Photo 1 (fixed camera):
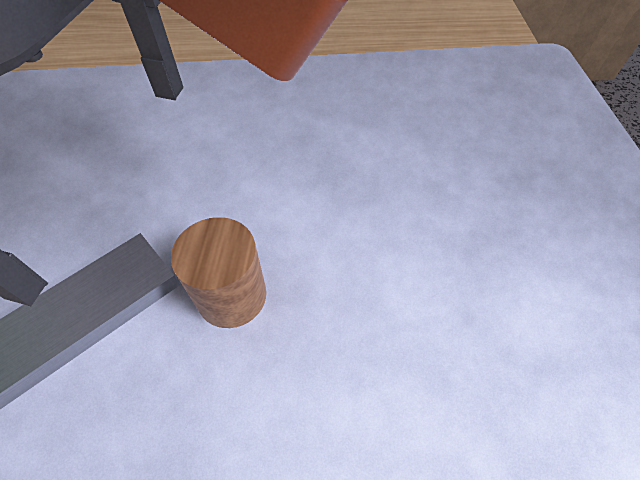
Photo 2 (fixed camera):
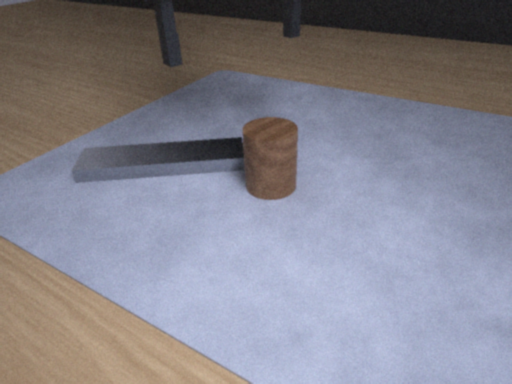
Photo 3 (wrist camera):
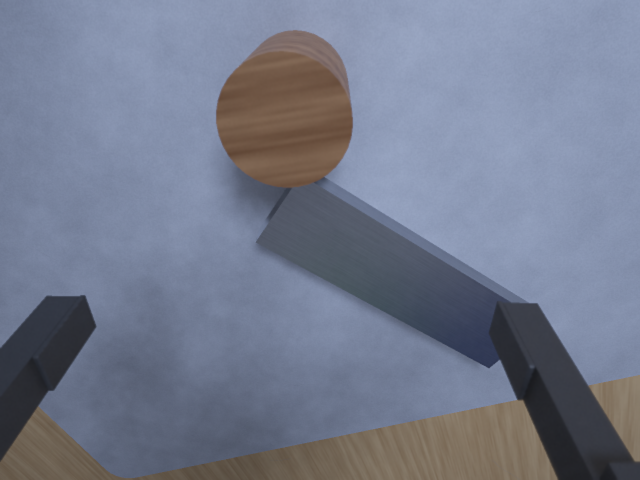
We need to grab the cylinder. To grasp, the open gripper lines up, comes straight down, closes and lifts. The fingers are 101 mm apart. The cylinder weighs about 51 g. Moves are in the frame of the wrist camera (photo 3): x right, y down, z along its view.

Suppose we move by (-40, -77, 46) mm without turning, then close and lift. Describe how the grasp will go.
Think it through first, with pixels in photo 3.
Open fingertips: (49, 77) and (329, 78)
Their height above the table: 33 mm
Way in: a finger hits the cylinder at (332, 75).
Answer: A finger hits the cylinder on the way in.
